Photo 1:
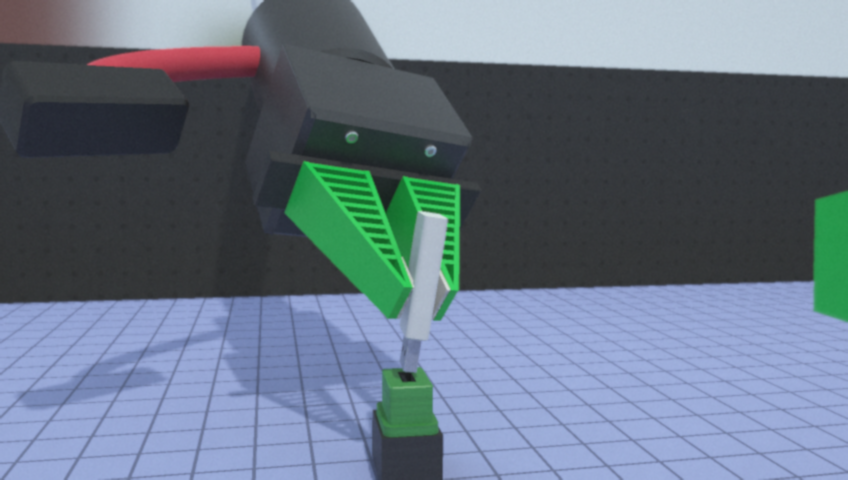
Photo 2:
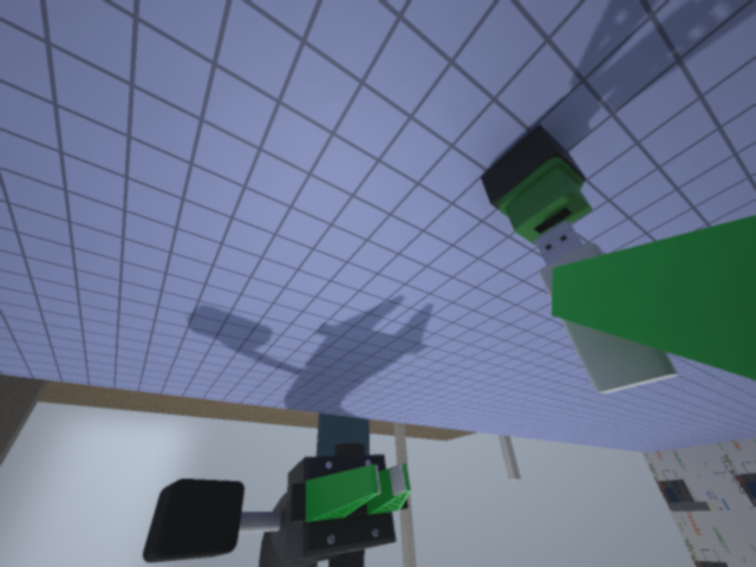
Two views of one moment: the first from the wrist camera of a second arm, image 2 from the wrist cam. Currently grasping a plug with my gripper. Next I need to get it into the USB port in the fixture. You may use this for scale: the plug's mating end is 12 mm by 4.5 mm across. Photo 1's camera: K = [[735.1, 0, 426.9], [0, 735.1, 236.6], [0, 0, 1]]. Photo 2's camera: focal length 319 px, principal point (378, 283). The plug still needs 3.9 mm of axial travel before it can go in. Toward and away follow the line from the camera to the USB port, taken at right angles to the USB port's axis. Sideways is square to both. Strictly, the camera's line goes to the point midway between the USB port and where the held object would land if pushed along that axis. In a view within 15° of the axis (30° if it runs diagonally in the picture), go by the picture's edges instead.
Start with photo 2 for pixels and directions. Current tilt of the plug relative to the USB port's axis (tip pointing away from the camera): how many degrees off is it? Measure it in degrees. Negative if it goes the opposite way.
-8
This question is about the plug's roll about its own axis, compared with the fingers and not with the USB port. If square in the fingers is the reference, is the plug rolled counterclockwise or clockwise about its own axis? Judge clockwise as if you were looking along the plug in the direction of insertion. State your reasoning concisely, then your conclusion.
Across its tip, its midline runs from (536, 241) to (568, 221)
Square in the fingers, that would run from (540, 242) to (564, 220)
So it's rolled about 20° clockwise
So: clockwise
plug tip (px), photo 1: (407, 367)
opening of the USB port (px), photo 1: (406, 376)
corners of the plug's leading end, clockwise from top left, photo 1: (399, 361), (411, 362), (416, 373), (403, 371)
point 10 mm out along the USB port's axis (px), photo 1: (407, 348)
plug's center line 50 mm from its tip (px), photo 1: (430, 225)
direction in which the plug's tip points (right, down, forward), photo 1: [-0.16, 0.98, 0.10]
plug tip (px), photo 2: (551, 231)
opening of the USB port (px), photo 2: (552, 221)
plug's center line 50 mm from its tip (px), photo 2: (629, 371)
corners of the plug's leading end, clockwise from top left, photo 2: (533, 239), (565, 219), (571, 223), (539, 243)
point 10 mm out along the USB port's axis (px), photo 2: (563, 241)
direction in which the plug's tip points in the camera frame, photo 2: [-0.15, -0.85, 0.50]
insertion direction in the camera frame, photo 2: [-0.04, -0.81, 0.59]
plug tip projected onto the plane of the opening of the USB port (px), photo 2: (548, 224)
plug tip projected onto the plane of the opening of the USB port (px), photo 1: (407, 378)
